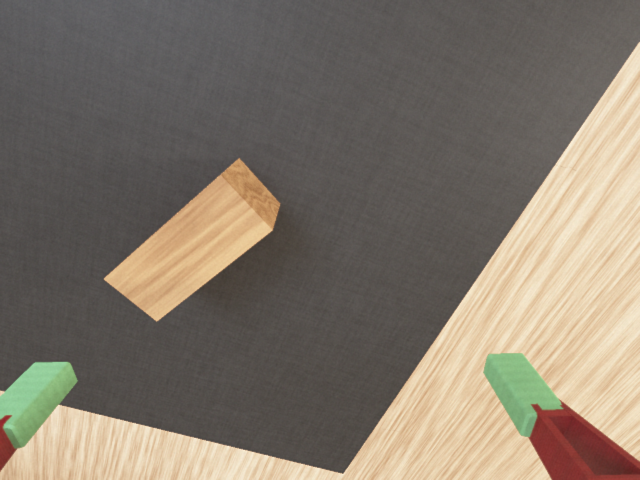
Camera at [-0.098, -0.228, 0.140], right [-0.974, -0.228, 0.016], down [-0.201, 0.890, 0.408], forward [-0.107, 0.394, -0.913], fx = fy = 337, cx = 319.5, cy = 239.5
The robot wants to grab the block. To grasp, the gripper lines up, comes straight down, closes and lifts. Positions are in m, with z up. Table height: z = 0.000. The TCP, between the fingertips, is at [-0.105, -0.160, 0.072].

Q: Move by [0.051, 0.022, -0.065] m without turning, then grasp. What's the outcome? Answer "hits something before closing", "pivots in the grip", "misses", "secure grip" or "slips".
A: slips
